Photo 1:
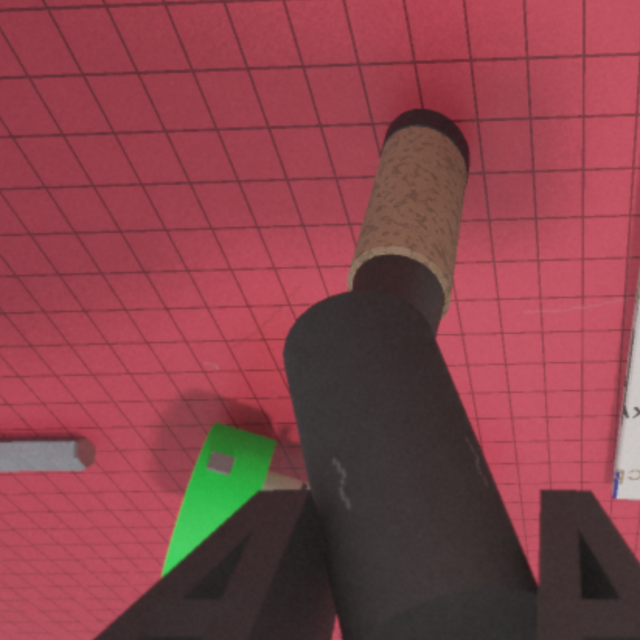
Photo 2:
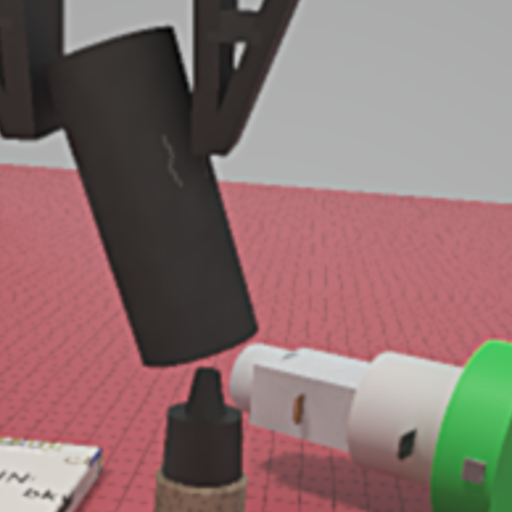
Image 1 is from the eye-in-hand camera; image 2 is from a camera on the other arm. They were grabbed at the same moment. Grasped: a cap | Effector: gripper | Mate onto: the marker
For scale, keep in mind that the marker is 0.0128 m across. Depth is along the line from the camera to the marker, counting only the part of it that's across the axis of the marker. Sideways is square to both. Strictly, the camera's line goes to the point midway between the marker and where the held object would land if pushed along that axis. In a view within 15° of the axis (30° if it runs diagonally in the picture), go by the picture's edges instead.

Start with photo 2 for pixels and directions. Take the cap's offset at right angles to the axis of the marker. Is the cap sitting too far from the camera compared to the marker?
No

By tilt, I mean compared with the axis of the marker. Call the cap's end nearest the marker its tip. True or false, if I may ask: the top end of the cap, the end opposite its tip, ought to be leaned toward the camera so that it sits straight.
True

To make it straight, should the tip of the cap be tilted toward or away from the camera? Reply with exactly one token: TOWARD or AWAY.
AWAY

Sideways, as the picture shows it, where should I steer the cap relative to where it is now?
Further right

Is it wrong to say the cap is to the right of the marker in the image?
Yes

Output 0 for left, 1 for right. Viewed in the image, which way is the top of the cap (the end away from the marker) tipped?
0

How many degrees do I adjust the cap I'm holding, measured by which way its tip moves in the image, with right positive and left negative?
-20.2°
